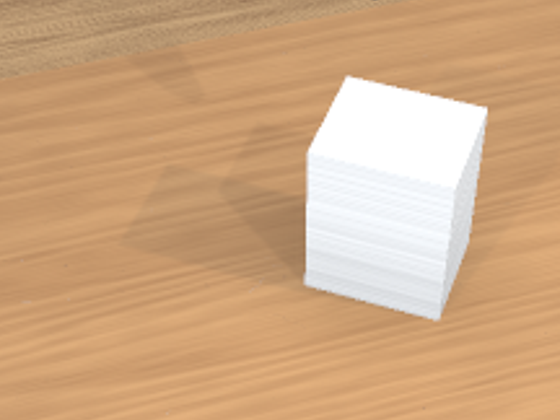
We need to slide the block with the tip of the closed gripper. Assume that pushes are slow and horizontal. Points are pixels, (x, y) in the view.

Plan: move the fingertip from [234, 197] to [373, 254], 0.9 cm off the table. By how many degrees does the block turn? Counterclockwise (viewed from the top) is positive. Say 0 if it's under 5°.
13
